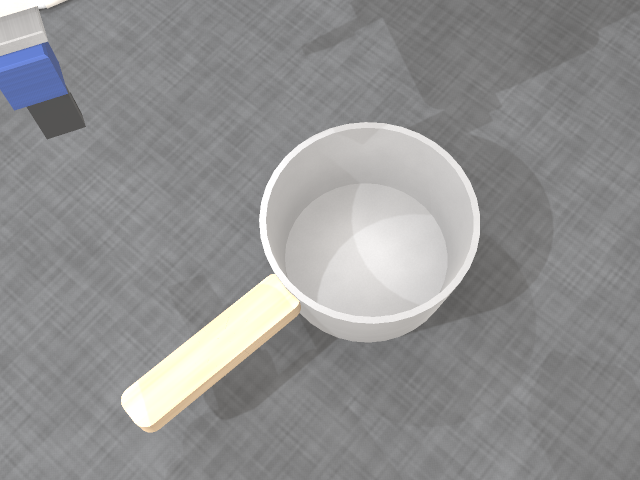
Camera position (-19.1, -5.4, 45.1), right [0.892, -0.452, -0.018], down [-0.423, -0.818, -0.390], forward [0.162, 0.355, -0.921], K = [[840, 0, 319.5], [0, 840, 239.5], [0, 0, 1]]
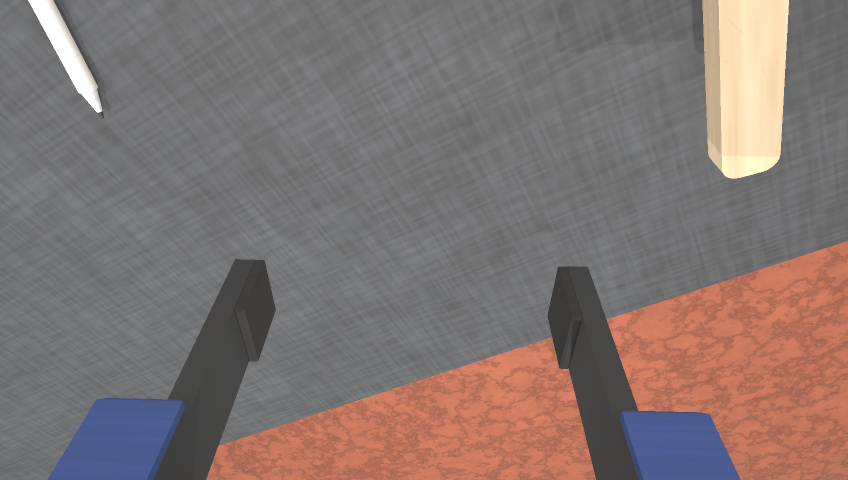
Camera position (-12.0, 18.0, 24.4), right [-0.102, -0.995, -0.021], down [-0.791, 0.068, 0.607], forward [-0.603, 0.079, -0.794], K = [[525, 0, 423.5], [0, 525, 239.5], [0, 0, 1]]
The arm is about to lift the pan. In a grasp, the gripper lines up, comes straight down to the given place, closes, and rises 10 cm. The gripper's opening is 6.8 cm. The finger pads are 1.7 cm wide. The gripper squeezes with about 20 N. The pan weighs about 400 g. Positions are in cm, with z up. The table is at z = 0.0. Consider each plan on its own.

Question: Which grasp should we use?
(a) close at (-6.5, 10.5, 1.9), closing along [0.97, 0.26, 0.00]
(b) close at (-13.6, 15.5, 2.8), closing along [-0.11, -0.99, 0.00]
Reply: (a)
